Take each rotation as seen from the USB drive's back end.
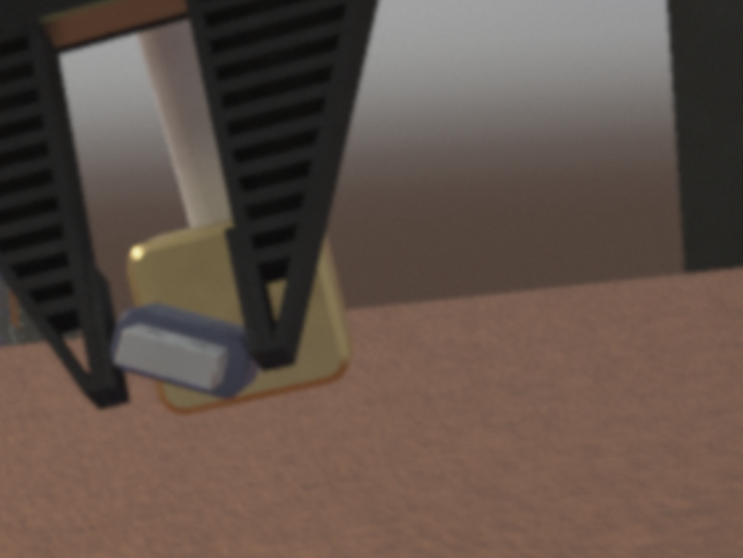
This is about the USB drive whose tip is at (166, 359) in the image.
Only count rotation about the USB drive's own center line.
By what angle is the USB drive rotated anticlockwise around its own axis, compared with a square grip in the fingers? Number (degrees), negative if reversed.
29
